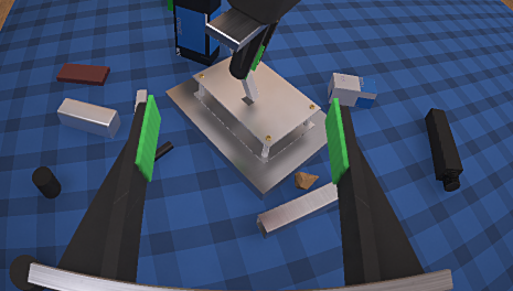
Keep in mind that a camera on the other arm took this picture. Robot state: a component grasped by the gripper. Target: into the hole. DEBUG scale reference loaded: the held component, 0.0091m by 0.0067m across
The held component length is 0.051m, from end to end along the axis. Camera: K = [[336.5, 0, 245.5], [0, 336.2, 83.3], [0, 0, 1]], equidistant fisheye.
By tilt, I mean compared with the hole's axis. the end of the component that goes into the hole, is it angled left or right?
right

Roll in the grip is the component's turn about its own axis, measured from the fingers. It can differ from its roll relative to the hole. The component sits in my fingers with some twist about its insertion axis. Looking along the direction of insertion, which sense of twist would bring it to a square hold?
Counterclockwise

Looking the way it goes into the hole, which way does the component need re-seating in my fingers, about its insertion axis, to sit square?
Counterclockwise

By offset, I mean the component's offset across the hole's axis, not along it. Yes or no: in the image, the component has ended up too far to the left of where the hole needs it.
No

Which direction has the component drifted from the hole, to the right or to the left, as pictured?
It has drifted to the right.

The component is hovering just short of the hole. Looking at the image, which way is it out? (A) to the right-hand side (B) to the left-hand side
A
